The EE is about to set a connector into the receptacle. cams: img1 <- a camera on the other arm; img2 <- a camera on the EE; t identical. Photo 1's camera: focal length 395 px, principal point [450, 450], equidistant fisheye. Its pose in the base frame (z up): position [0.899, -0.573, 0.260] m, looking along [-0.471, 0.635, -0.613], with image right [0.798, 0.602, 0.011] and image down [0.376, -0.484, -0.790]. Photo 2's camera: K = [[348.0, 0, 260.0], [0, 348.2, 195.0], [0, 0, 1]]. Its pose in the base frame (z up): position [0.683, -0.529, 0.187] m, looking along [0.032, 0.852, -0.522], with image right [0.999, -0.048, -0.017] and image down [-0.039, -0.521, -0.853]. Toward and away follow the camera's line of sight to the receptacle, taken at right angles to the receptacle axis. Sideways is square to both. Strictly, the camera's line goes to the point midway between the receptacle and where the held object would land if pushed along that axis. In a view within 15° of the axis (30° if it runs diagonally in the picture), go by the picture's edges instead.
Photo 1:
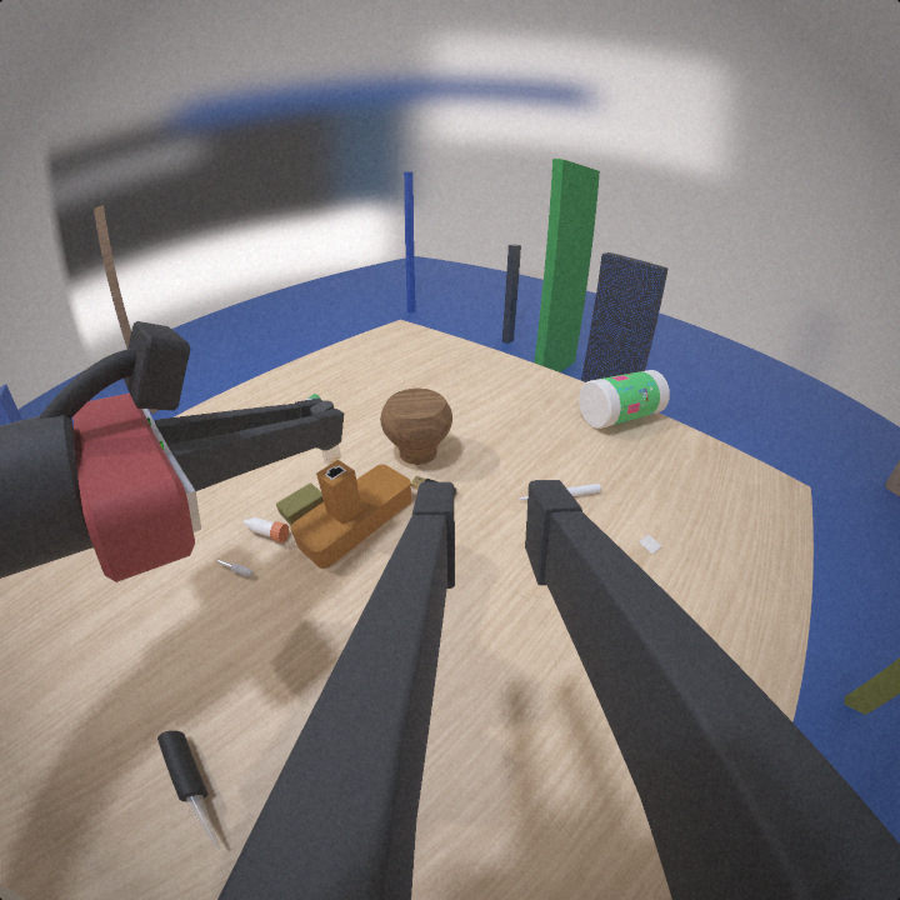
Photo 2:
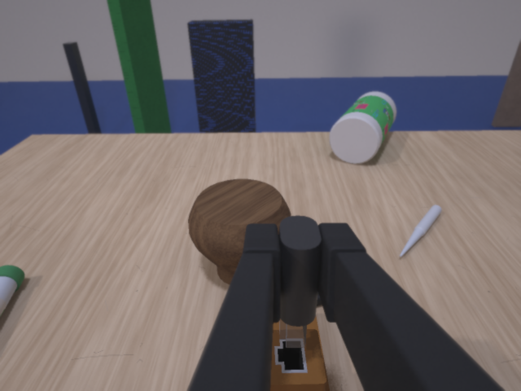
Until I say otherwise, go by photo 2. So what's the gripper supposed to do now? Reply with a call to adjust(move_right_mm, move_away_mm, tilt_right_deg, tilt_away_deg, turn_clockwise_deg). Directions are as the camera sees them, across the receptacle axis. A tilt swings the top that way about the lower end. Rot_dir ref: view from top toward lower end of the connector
adjust(-0.2, 0.0, 0, 0, -1)
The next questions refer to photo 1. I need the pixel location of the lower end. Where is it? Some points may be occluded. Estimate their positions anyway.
[332, 459]
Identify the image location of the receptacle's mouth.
[335, 472]
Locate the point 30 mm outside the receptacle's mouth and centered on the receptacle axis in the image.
[328, 441]
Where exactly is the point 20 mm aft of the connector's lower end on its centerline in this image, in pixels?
[328, 438]
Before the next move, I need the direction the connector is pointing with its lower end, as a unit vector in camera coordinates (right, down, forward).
[-0.01, 0.79, 0.61]
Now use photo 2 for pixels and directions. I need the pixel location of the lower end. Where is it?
[294, 333]
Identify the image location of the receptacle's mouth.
[292, 354]
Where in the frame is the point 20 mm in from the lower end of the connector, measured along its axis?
[296, 295]
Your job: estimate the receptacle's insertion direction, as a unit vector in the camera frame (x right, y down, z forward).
[0.02, 0.85, 0.52]
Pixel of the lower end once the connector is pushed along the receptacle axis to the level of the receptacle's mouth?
[293, 355]
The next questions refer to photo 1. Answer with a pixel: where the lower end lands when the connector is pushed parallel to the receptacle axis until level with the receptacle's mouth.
[335, 472]
